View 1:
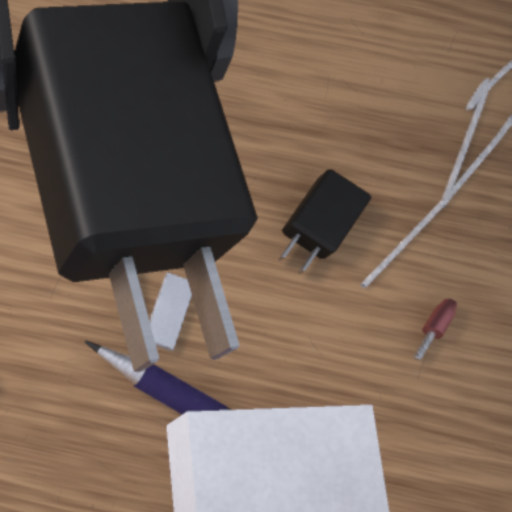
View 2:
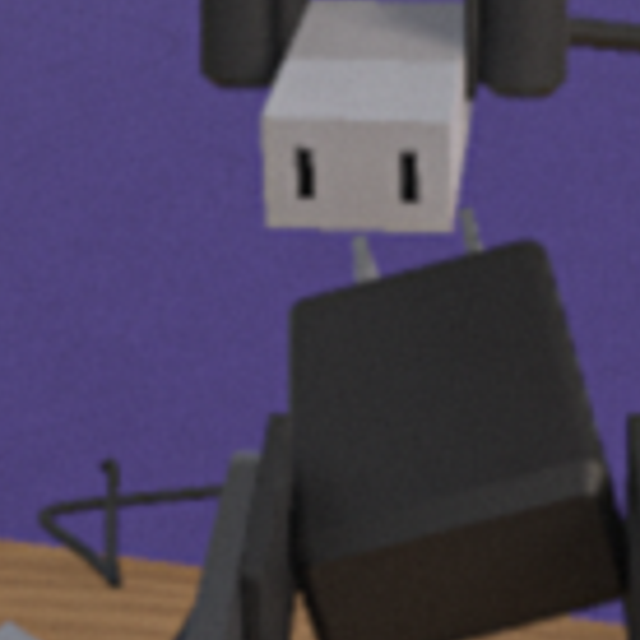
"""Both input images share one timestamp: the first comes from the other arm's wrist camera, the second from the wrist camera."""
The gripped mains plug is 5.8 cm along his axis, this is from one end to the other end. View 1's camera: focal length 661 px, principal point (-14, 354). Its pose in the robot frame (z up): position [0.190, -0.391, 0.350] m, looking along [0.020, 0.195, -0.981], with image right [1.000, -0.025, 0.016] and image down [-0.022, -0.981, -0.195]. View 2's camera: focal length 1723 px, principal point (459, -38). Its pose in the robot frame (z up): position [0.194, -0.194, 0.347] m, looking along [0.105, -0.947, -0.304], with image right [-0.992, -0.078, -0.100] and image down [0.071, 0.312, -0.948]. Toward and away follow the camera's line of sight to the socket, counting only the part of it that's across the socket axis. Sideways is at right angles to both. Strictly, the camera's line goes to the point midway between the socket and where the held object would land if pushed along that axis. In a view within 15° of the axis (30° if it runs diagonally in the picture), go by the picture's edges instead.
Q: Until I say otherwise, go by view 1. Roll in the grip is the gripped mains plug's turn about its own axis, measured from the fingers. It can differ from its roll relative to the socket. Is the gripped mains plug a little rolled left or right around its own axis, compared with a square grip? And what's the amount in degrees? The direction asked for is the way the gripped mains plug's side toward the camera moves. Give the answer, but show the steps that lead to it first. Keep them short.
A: Across its tip, its midline runs from (141, 368) to (229, 353)
Square in the fingers, that would run from (138, 370) to (234, 350)
So it's rolled about 14° right
Answer: 14° right
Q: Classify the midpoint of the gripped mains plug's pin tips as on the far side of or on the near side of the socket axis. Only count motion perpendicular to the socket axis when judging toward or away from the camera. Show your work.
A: View 1: tip at (186, 360), socket at (260, 416)
View 2: tip at (418, 243), socket at (357, 175)
Let g be the gap along the axis, d the offset away from view 1's camera, and s the offset to the right in view 1
s ≈ -9.1 mm
In view 1 it looks 8.8 mm out along the axis: 0.99 g - 0.11 d - 0.01 s = 8.8
In view 2 it looks 5.7 mm out along the axis: 0.47 g + 0.88 d + 0.01 s = 5.7
Solving: g = 9.0 mm, d = 1.8 mm
Answer: far side
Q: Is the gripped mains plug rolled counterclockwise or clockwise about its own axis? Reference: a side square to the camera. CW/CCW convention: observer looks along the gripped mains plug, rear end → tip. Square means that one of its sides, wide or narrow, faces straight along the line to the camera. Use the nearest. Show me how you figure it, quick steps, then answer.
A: Across its tip, its midline runs from (141, 368) to (229, 353)
Square to the camera, that would run from (138, 372) to (235, 348)
So it's rolled about 28° counterclockwise
Answer: counterclockwise
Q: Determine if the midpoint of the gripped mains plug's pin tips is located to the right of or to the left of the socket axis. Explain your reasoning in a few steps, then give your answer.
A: Tip at (186, 360), socket at (260, 416)
Gap along the axis ≈ 9.0 mm
Pushed straight in, it lands at (192, 421)
Its miss has a component of 68.2 px left
Scale that way ≈ 7.51 px/mm
Offset = 68.2 / 7.51 = 9.1 mm
Answer: left
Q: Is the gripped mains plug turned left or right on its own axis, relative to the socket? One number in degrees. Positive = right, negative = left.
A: 14
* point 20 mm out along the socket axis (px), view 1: (243, 278)
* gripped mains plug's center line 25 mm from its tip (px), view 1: (144, 208)
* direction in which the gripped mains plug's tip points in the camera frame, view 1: [0.19, 0.95, -0.24]
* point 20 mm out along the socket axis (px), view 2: (333, 258)
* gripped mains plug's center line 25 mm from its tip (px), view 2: (435, 364)
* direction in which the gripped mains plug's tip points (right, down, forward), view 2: [-0.09, -0.35, 0.93]
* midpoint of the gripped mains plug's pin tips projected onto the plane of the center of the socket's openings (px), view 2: (425, 207)
